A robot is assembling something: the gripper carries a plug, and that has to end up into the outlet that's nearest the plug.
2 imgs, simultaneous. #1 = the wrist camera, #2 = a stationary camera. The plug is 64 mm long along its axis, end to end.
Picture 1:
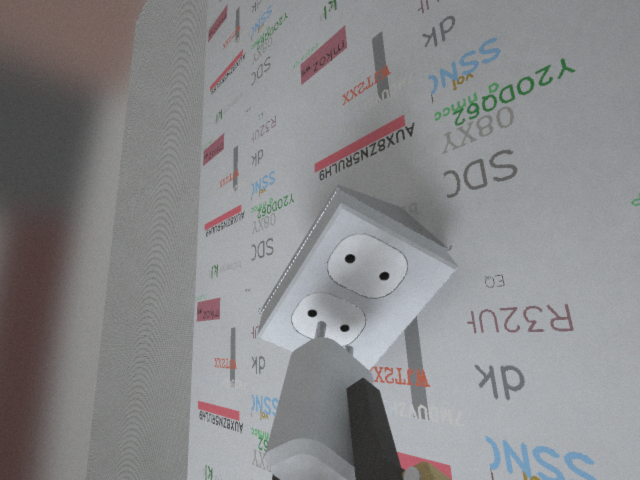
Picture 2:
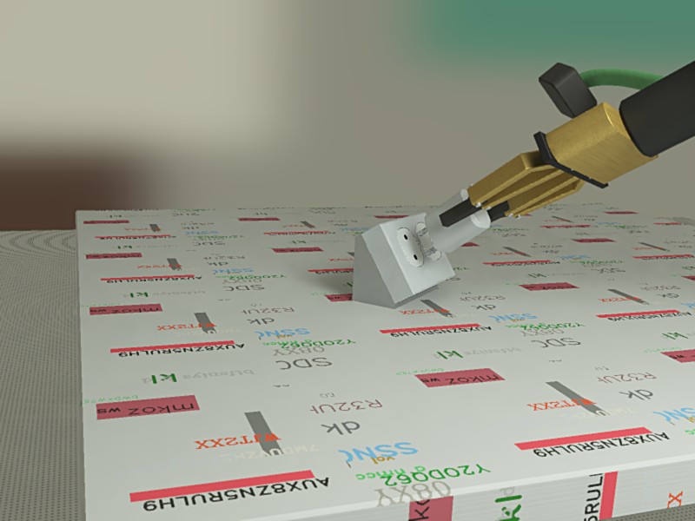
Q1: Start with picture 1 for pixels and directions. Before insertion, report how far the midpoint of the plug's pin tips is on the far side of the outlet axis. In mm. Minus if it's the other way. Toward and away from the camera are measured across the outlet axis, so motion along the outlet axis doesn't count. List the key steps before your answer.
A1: Picture 1: tip at (335, 336), outlet at (328, 320)
Picture 2: tip at (422, 244), outlet at (410, 247)
Let g be the gap along the axis, d the offset away from picture 1's camera, and s the offset to the right in picture 1
s ≈ 2.9 mm
In picture 1 it looks 7.2 mm out along the axis: 0.63 g + 0.78 d - 0.01 s = 7.2
In picture 2 it looks 9.7 mm out along the axis: 0.88 g - 0.41 d + 0.23 s = 9.7
Solving: g = 10.6 mm, d = 0.7 mm
Final answer: 0.7
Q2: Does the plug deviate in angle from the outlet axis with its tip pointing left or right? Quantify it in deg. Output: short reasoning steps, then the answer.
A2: Tip at (335, 336)
50 mm back along its center line: (323, 439)
If it were straight, that would be at (343, 436)
The difference has a component of 20.4 px left
At about 2.89 px/mm, that's 20.4 / 2.89 = 7.1 mm
Its back end leans asin(7.1 / 50) = 8° that way, so its tip points right
Final answer: right, 8°
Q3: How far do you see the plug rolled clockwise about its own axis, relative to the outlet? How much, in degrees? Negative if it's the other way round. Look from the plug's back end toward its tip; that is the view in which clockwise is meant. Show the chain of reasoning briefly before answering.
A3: Across its tip, its midline runs from (318, 321) to (351, 350)
Matched to the outlet, that would run from (314, 325) to (356, 346)
So it's rolled about 16° clockwise
Final answer: 16
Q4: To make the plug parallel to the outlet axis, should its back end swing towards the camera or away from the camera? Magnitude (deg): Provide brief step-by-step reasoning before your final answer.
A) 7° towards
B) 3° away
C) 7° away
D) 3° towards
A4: Tip at (335, 336)
50 mm back along its center line: (323, 439)
If it were straight, that would be at (343, 436)
The difference has a component of 4.3 px away from the camera
At about 1.88 px/mm, that's 4.3 / 1.88 = 2.3 mm
Its back end leans asin(2.3 / 50) = 3° that way, so its tip points towards the camera
Final answer: D
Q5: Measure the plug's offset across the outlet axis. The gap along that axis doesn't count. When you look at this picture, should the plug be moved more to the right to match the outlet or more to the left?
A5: left
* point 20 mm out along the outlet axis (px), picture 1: (330, 349)
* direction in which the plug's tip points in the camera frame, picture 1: [0.14, -0.47, 0.87]
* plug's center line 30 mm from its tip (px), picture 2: (447, 227)
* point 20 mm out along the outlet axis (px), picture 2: (429, 237)
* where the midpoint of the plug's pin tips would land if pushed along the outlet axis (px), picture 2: (412, 249)
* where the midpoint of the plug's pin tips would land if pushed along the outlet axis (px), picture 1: (334, 321)
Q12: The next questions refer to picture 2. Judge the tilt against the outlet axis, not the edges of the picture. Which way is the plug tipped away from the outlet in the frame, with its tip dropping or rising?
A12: dropping
